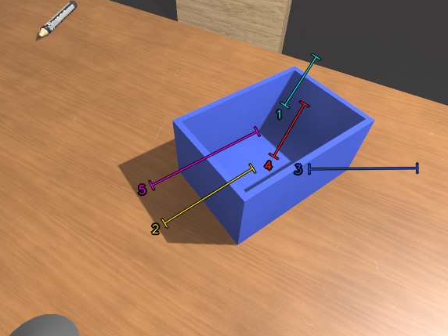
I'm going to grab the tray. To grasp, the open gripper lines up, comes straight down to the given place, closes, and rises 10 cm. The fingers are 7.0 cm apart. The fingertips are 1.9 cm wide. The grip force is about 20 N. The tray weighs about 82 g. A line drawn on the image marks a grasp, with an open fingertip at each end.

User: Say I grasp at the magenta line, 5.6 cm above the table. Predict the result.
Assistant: The fingers miss it, and close on air.
